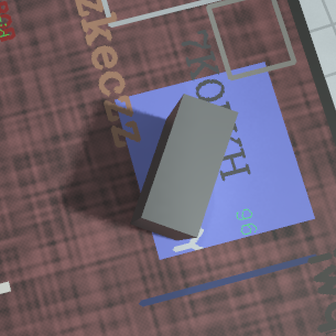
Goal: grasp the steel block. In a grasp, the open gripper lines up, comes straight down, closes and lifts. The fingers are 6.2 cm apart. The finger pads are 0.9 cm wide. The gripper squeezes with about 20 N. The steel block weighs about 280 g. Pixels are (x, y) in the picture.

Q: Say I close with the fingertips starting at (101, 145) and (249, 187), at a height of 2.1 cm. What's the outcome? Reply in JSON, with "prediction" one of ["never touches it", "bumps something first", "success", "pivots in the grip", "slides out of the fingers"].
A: {"prediction": "success"}
